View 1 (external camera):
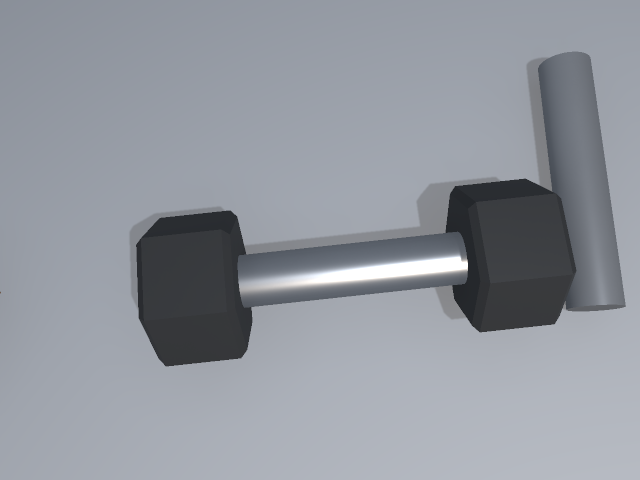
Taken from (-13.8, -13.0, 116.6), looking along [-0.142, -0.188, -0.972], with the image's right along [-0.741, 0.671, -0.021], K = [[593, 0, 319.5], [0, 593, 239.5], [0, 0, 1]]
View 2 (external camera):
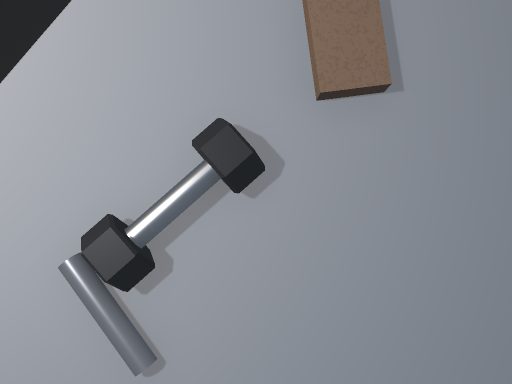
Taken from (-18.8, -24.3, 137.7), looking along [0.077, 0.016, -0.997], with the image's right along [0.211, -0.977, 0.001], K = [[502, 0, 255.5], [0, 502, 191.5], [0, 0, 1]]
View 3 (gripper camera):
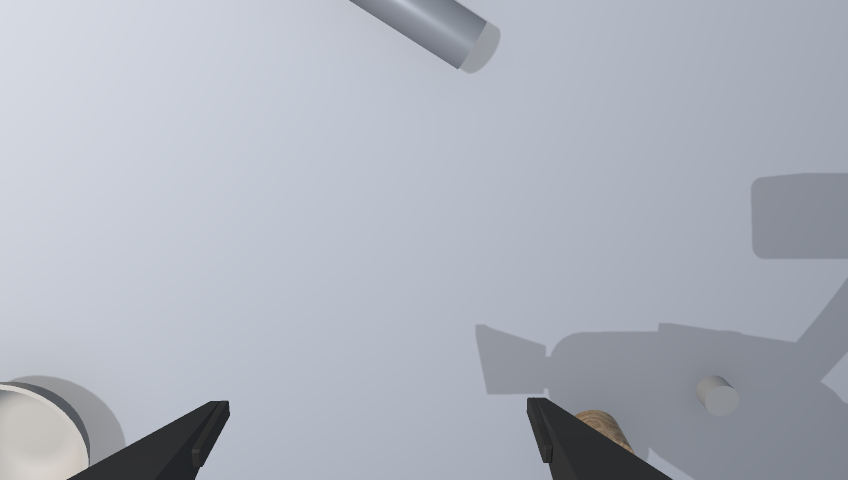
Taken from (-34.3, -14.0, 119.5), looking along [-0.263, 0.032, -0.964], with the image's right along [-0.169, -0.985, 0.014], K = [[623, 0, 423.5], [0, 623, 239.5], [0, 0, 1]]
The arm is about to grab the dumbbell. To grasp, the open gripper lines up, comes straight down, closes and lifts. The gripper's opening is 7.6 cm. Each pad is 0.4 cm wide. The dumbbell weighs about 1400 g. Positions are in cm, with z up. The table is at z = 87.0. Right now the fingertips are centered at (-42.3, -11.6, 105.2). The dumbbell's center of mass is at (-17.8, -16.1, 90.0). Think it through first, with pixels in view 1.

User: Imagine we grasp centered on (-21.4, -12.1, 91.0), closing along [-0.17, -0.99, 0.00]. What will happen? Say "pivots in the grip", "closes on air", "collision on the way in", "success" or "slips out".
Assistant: Open fingertips: (424, 208) and (529, 353)
Their height above the table: 4.0 cm
Way in: clear.
The fingers overlap it by 1.9 cm from their tips.
They meet a corner or a slope.
That's too steep for friction to hold.
Answer: slips out
